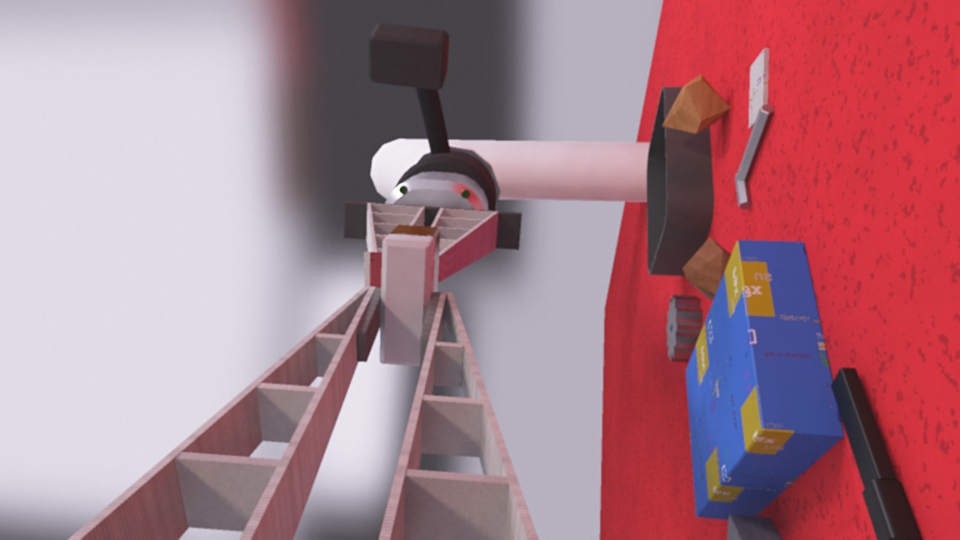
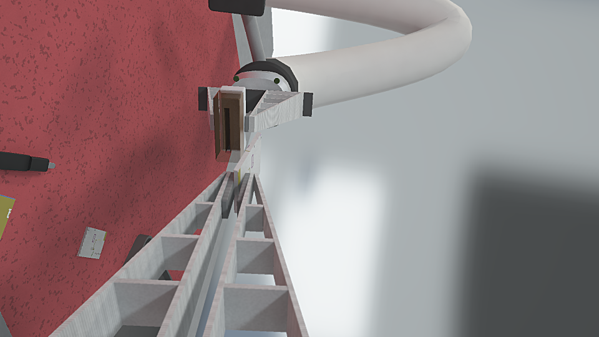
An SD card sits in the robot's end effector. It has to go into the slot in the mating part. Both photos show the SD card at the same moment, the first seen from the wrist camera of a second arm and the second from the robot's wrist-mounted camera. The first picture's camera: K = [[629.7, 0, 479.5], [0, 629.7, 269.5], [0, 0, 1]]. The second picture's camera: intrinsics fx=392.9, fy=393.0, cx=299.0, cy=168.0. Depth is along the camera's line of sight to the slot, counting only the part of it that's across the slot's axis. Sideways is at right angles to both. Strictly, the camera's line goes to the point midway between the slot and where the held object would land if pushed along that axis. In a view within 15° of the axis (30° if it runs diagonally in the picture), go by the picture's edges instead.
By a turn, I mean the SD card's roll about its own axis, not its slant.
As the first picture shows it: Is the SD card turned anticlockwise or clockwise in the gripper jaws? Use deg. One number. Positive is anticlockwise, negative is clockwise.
2
